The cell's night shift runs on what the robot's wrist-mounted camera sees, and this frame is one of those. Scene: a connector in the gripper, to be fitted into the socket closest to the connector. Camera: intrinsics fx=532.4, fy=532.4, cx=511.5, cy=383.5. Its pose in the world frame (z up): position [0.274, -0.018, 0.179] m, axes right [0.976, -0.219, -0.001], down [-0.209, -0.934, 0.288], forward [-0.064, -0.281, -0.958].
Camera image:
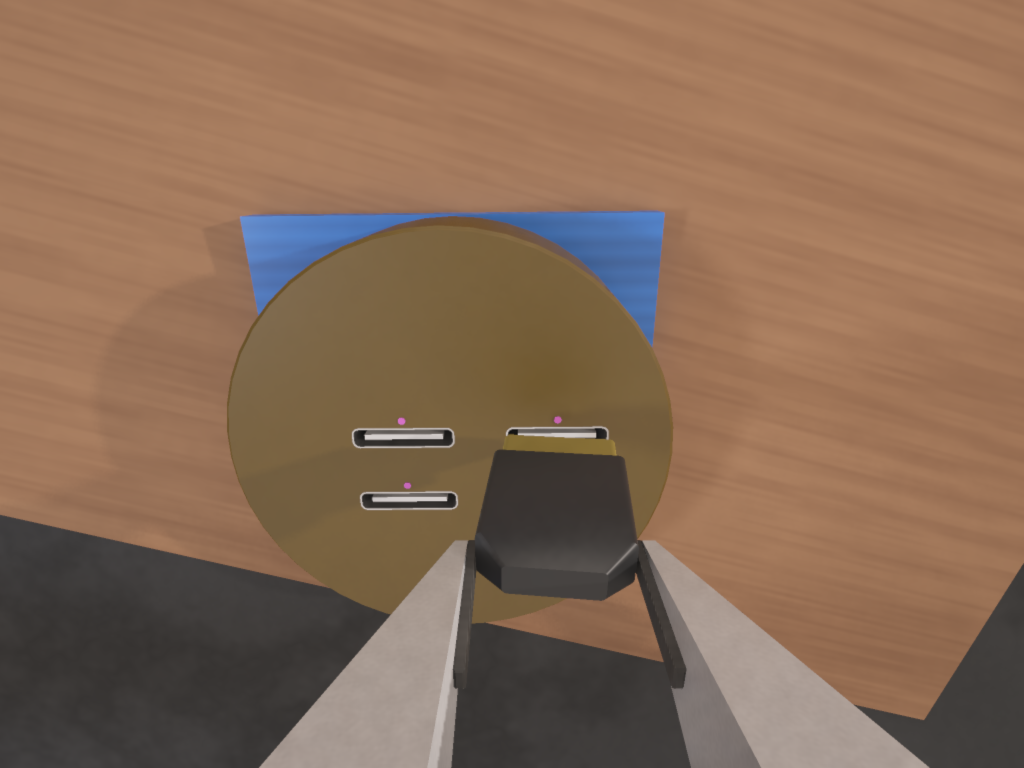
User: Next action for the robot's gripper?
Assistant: Swing the connector's tail end 6.5 degrees right and 3.7 degrees toward the camera, pivoting on its leading end. Shift the connector 5.3 mm away from the camera. Then slide it straight in.
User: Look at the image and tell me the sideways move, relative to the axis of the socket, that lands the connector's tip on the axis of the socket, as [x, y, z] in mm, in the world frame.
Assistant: [-0.3, -5.2, -0.4]
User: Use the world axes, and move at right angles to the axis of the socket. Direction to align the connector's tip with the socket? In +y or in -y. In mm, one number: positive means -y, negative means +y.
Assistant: 5.2
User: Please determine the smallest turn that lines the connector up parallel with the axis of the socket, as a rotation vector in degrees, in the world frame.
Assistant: [-3, 7, 0]
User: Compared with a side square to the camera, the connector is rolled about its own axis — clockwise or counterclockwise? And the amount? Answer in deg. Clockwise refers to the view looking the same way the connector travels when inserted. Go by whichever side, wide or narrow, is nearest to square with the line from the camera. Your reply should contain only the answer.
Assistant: clockwise, 0.2 degrees
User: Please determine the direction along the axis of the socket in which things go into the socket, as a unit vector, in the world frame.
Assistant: [0.02, 0.08, -1.00]
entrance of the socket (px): (557, 436)
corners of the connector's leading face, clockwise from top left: (504, 433), (615, 439), (613, 455), (505, 450)
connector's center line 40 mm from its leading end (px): (554, 560)
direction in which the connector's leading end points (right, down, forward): [0.10, -0.44, 0.89]
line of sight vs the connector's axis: 32.6 degrees
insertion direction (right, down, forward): [0.00, -0.36, 0.93]
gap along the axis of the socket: 14.6 mm
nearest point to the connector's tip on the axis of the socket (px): (561, 462)
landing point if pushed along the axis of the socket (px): (554, 420)
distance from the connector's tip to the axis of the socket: 5.3 mm
